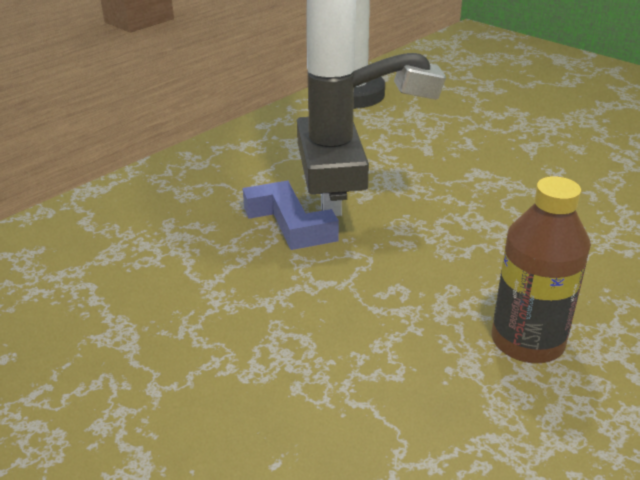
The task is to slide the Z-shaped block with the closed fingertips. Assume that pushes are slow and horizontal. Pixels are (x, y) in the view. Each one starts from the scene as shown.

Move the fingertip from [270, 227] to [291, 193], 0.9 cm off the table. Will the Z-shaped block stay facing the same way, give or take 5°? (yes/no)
no

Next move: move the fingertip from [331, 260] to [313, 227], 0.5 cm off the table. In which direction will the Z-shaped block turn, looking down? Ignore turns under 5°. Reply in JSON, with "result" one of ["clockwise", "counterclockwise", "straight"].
{"result": "counterclockwise"}

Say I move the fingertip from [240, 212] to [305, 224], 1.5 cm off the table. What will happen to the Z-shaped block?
It slides, and turns counterclockwise by about 15° (seen from above).

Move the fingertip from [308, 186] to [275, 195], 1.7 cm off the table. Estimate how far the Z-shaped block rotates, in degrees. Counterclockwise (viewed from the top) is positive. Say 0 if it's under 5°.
25

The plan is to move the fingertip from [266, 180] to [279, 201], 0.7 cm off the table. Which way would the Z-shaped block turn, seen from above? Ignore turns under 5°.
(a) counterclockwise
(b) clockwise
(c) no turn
c

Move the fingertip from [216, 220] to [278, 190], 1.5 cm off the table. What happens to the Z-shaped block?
It slides, and turns clockwise by about 40° (seen from above).
